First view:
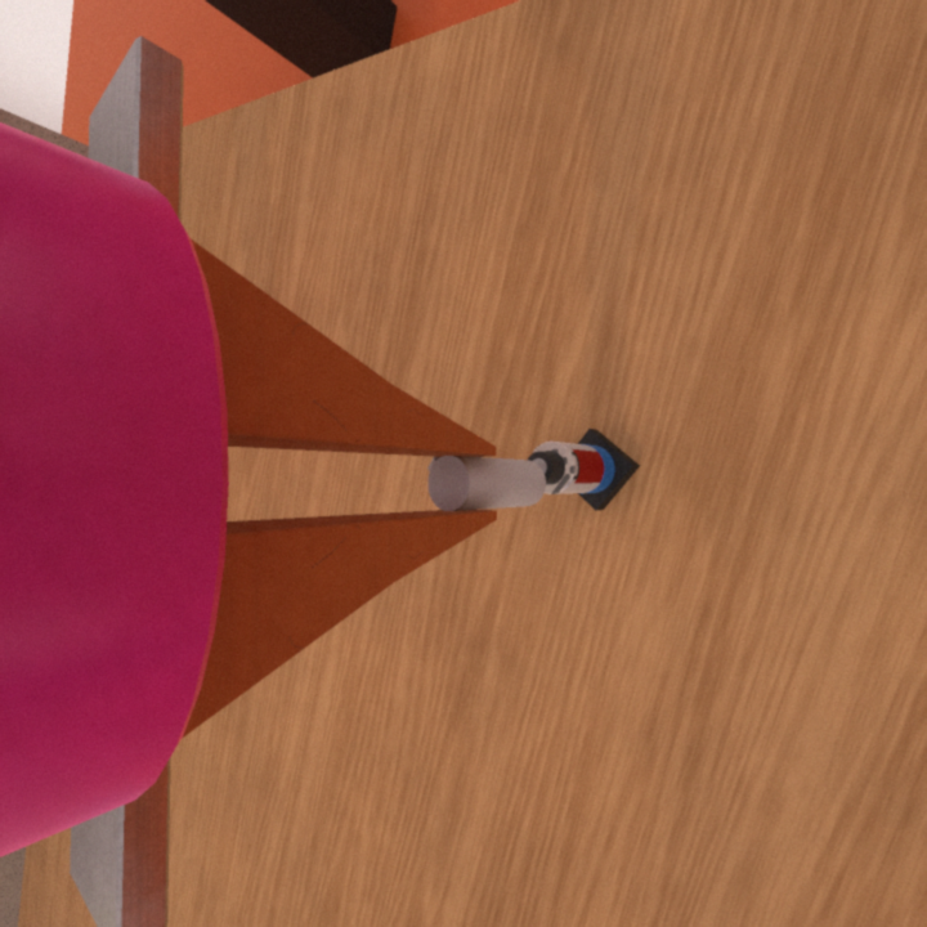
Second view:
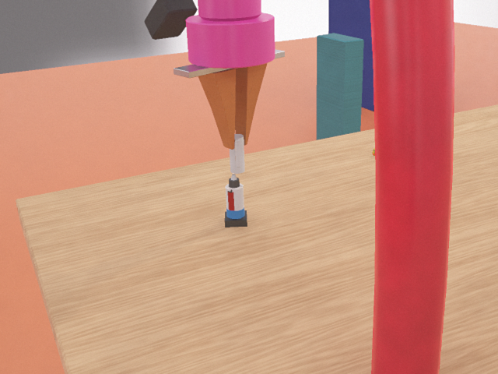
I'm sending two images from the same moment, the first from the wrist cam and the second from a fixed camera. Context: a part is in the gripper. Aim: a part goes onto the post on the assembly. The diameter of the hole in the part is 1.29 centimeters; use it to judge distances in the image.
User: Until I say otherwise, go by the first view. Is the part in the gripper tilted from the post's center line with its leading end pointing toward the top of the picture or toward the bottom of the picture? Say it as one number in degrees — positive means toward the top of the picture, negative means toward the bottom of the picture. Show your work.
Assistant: Leading end at (526, 483)
30 mm back along its center line: (466, 483)
If it were straight, that would be at (467, 483)
The difference has a component of 0.5 px toward the top of the picture
At about 3.64 px/mm, that's 0.5 / 3.64 = 0.1 mm
Its tail end leans asin(0.1 / 30) = 0° that way
=> 0

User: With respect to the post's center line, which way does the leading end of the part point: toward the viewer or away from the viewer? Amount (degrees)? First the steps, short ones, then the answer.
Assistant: If it were straight, the part would be seen about 32° from end-on
It's seen about 33° from end-on
Its tail end leans 33 - 32 = 1° away from the viewer, so its leading end points toward the viewer
=> toward, 1 degree
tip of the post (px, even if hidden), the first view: (531, 467)
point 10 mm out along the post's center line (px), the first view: (513, 466)
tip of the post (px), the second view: (233, 174)
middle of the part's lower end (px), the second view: (237, 171)
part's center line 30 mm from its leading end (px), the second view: (236, 143)
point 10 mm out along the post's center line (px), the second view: (233, 165)
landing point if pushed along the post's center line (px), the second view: (237, 173)
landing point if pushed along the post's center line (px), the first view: (530, 483)

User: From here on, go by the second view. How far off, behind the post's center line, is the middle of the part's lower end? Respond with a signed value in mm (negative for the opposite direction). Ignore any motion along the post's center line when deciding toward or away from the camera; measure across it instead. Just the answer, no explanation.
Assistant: 3.1

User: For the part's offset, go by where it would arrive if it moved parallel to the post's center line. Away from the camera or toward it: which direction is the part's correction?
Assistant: Toward the camera.

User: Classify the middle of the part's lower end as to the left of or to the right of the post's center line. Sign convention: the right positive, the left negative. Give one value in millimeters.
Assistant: 4.2
